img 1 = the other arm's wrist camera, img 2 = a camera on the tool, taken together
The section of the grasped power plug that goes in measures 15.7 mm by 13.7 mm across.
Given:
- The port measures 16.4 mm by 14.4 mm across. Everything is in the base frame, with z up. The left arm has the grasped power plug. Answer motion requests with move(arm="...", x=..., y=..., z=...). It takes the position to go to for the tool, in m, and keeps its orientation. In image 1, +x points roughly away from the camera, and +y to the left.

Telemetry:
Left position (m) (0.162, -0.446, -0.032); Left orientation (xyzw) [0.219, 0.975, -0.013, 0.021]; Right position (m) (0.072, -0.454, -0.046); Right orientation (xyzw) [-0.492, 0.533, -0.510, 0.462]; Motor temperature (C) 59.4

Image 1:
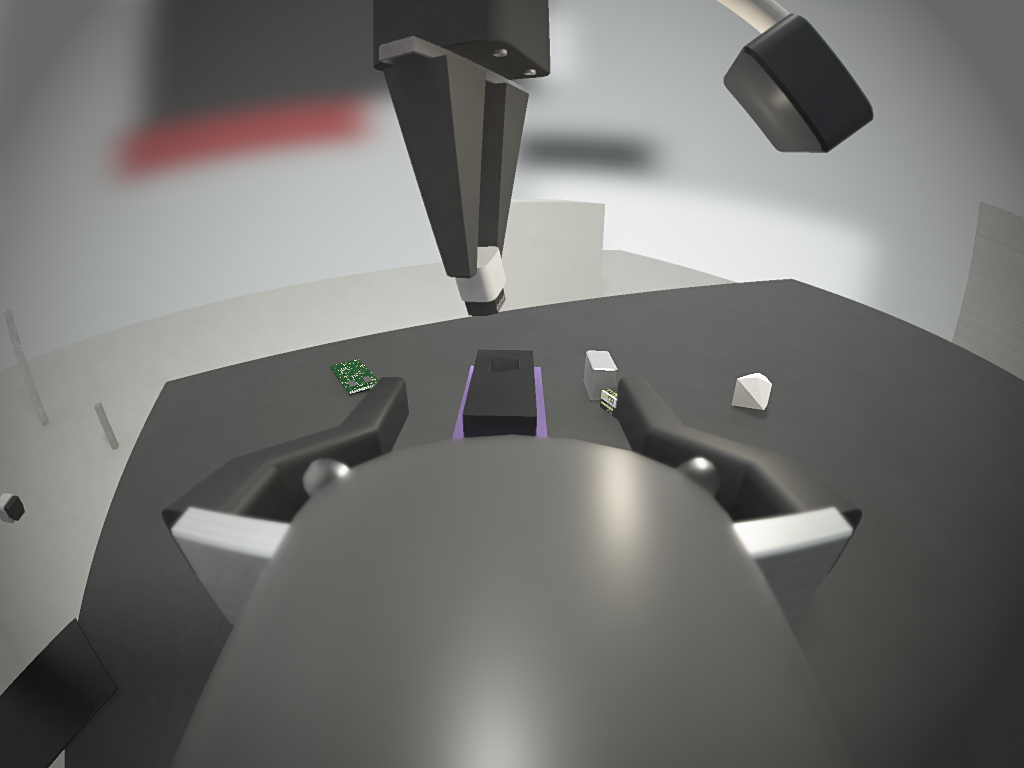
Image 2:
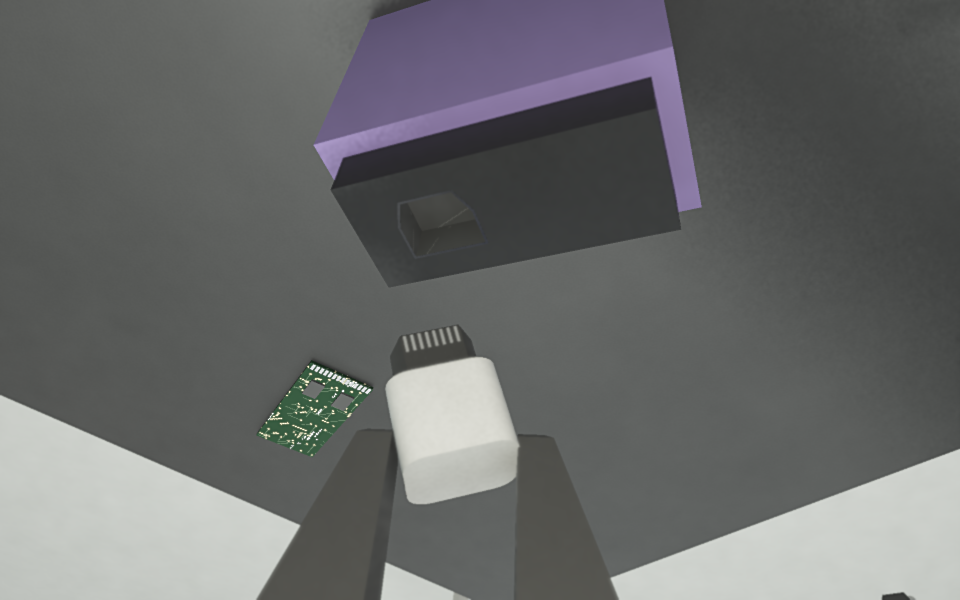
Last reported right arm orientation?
[-0.492, 0.533, -0.510, 0.462]

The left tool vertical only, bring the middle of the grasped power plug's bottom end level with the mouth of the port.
move(arm="left", x=0.162, y=-0.446, z=-0.061)

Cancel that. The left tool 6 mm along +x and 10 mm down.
move(arm="left", x=0.168, y=-0.446, z=-0.042)
